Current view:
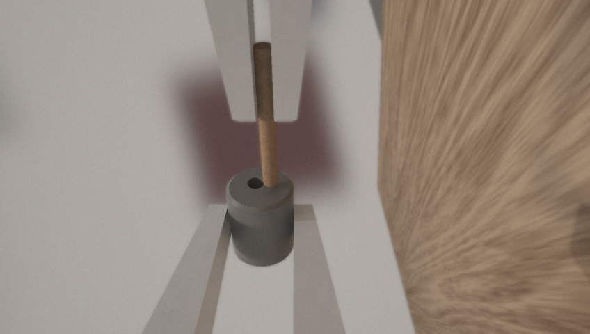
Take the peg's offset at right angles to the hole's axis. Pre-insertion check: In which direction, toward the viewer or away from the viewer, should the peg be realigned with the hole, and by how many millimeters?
Away from the viewer, 3 mm
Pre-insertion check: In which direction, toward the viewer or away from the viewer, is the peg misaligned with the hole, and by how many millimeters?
Toward the viewer, 3 mm
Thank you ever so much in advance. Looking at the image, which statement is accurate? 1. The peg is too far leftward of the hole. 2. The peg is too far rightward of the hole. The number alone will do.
2
